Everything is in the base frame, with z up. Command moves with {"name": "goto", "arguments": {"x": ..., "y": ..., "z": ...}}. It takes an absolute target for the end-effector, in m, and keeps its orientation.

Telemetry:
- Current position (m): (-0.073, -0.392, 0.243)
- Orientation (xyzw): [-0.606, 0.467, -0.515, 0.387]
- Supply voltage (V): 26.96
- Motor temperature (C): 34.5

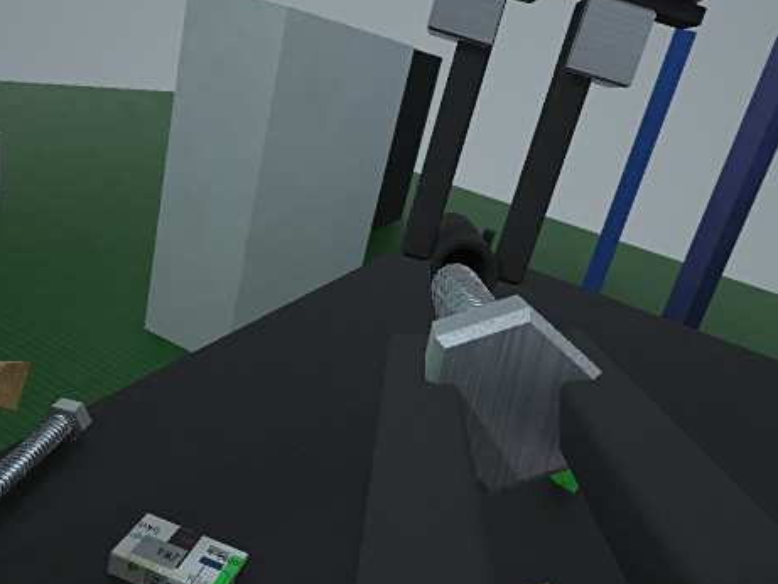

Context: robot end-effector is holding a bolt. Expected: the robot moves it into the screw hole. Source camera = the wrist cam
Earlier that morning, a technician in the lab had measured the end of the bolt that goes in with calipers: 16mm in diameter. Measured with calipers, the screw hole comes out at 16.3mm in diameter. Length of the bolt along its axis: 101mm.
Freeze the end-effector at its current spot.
{"name": "goto", "arguments": {"x": -0.073, "y": -0.392, "z": 0.243}}
